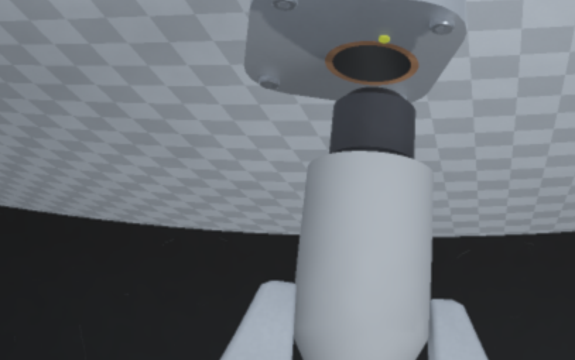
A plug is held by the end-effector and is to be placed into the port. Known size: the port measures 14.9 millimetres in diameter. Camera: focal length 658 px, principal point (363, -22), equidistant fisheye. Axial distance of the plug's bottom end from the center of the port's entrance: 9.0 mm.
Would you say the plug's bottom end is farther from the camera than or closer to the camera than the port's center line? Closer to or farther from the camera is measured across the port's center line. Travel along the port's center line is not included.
closer
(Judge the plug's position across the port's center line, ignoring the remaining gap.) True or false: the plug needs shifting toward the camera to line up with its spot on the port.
False
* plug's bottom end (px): (375, 99)
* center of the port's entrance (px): (371, 64)
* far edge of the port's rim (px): (370, 81)
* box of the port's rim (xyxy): [332, 44, 411, 81]
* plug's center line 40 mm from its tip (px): (359, 328)
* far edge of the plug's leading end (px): (374, 111)
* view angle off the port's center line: 62°
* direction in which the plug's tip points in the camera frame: [0.07, -0.80, 0.59]
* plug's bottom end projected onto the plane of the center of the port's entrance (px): (377, 55)
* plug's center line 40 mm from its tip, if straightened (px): (362, 328)
